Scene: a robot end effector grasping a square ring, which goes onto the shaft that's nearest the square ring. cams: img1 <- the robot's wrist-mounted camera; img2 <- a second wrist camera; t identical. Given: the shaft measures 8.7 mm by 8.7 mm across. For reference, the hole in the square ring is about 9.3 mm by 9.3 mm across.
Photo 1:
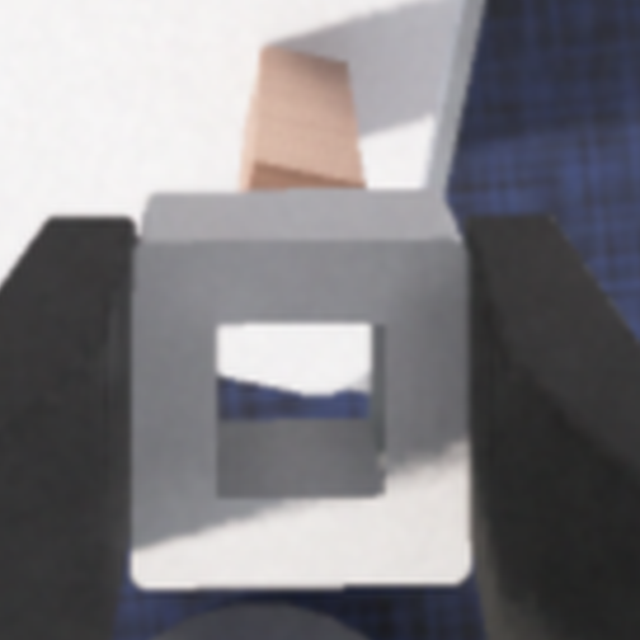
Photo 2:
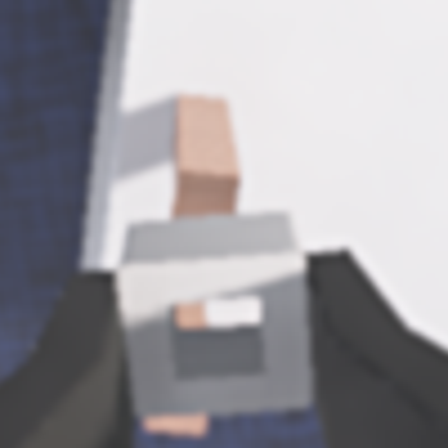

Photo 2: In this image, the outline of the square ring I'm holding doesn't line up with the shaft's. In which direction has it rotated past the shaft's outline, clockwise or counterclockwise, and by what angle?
Counterclockwise, 12°.
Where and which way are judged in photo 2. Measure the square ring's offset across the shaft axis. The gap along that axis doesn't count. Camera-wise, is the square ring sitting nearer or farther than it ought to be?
farther
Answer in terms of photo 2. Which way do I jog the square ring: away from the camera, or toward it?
toward
